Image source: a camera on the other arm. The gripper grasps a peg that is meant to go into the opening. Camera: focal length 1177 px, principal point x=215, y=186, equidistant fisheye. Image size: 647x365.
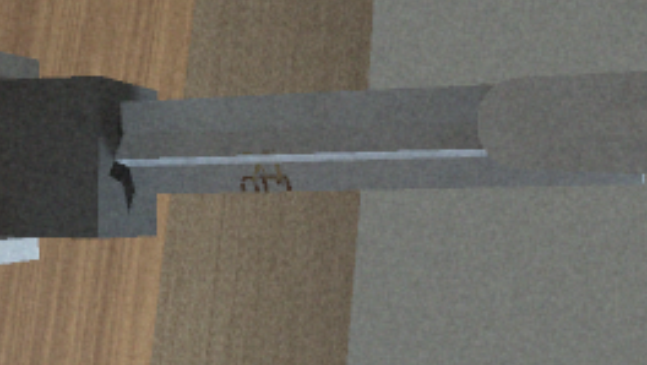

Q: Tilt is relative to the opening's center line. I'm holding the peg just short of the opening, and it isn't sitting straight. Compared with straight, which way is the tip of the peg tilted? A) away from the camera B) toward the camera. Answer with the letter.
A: A
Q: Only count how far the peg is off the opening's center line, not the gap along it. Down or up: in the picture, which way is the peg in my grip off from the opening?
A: up
